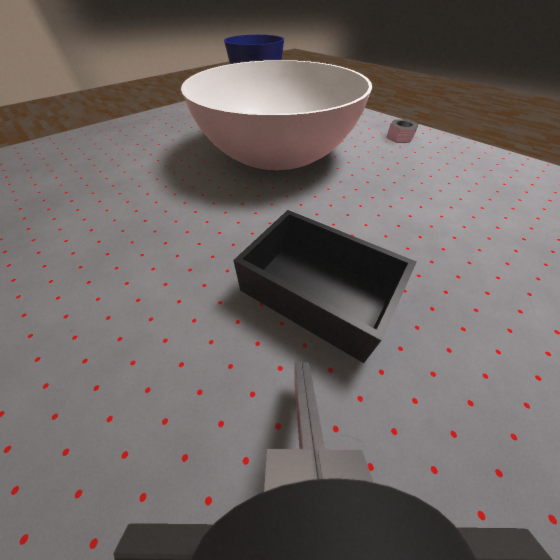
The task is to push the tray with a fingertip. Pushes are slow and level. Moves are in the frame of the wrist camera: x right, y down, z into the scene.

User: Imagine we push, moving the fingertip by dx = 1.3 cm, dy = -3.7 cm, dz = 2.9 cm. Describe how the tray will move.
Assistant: It slides along with almost no turn.

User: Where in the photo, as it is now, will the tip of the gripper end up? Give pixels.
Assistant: (318, 297)

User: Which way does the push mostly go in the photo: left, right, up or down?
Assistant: up
